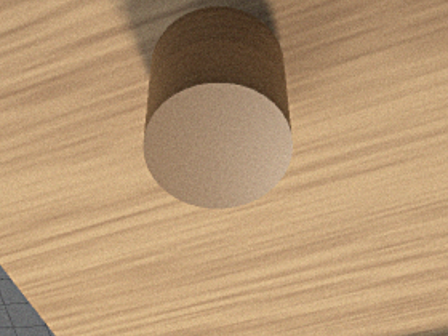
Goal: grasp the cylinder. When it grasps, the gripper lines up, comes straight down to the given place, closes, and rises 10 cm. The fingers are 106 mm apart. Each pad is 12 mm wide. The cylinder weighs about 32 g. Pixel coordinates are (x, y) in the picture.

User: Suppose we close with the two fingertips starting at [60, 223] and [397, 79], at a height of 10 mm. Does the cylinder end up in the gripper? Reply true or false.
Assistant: false
